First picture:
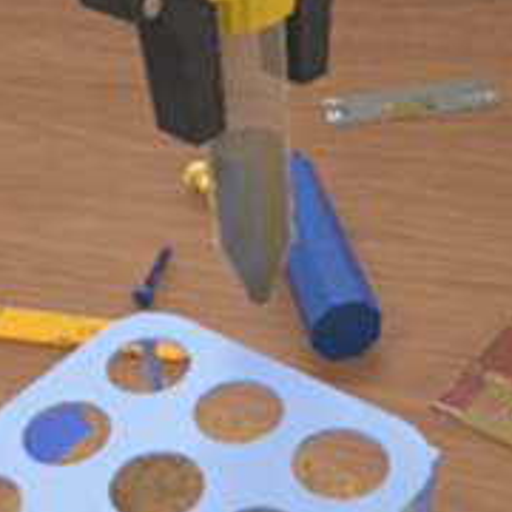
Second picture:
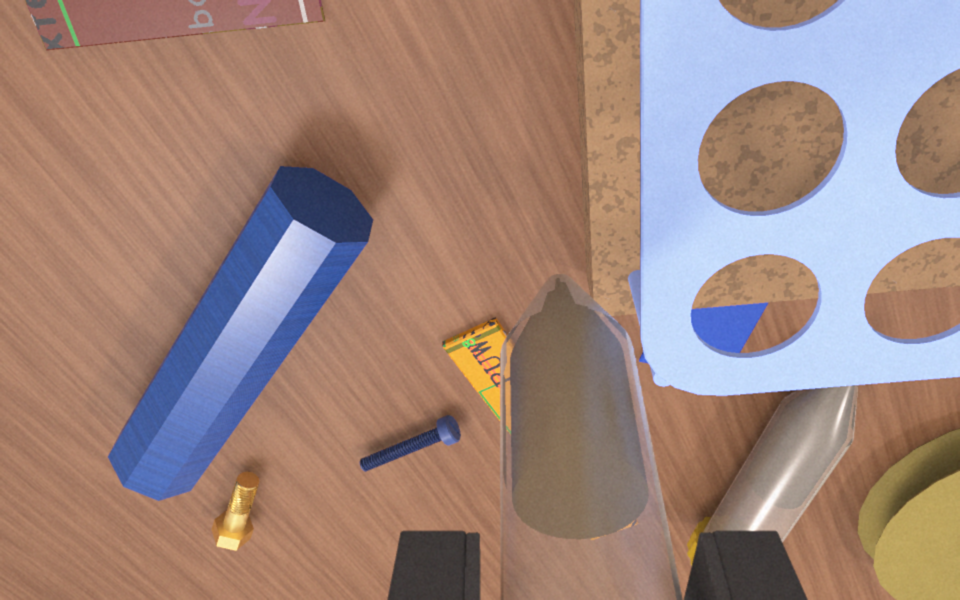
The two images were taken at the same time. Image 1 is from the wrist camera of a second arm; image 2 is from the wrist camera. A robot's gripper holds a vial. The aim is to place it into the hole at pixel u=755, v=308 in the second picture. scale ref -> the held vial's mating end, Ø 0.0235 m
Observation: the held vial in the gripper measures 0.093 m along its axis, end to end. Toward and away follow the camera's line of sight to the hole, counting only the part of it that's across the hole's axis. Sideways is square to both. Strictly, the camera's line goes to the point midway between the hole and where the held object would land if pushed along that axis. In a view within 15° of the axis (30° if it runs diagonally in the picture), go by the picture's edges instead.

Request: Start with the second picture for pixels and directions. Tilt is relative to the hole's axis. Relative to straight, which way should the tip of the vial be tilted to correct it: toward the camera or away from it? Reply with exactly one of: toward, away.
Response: away
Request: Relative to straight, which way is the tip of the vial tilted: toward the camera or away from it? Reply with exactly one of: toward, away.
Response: toward
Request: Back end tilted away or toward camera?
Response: away
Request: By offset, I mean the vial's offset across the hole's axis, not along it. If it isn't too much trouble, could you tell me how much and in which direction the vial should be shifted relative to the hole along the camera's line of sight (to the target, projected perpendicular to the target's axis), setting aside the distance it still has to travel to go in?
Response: 22 mm away from the camera
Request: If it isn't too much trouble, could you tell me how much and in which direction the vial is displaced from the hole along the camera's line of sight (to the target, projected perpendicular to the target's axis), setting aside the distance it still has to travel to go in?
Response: 22 mm toward the camera
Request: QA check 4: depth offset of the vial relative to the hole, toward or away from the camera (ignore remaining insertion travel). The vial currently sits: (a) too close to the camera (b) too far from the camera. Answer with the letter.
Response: a
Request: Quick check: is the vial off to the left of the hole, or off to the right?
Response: It's off to the left.
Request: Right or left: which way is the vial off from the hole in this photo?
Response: It's off to the left.
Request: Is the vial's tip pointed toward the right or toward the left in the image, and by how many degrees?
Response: Toward the right, 2°
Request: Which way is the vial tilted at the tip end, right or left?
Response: Right
